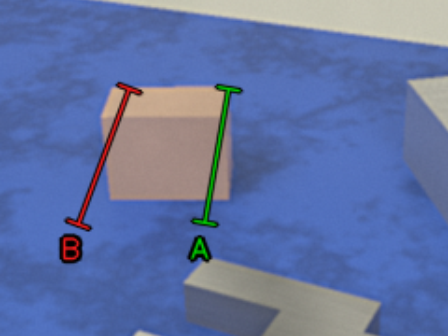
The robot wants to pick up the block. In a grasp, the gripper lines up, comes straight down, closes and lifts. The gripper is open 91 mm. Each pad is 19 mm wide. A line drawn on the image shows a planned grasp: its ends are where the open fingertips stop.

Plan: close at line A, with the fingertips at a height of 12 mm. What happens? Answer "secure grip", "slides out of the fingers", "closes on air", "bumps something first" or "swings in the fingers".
secure grip
